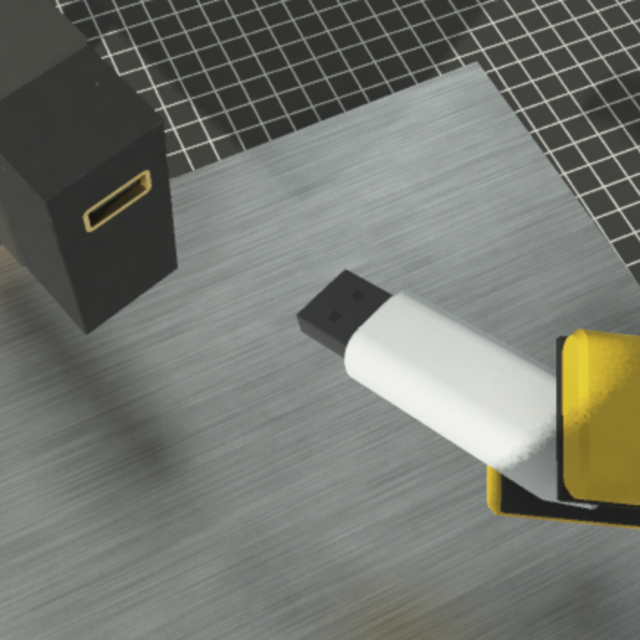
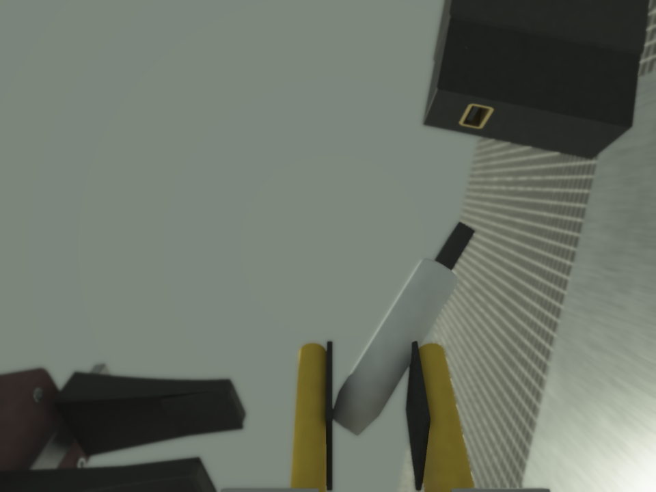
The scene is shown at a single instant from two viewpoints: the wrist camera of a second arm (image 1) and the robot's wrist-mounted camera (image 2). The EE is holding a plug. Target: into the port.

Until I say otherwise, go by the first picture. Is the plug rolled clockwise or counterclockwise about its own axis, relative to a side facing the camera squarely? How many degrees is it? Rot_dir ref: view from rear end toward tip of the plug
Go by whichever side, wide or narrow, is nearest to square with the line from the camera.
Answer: 27.5 degrees clockwise

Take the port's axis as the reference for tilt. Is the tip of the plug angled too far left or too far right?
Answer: Too far left

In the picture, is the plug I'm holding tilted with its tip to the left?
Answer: Yes

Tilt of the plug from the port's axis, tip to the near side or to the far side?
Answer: Far side

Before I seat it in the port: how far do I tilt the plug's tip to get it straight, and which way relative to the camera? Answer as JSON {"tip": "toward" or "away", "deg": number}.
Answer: {"tip": "toward", "deg": 18.4}

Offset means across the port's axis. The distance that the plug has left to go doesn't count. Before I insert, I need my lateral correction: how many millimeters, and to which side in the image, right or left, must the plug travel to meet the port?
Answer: 13.0 mm, left
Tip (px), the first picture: (322, 299)
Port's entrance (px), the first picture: (117, 201)
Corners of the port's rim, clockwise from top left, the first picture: (87, 213), (145, 173), (147, 189), (90, 228)
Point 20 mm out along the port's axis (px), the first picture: (192, 279)
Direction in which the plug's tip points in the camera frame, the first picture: [-0.67, -0.44, 0.59]
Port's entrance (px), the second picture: (475, 116)
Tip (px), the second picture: (461, 233)
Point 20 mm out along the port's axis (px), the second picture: (464, 184)
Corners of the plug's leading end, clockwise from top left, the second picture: (459, 220), (476, 230), (464, 245), (448, 235)
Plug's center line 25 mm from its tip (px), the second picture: (409, 319)
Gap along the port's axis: 37.0 mm
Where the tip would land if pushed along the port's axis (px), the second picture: (485, 94)
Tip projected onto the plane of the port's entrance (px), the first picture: (178, 156)
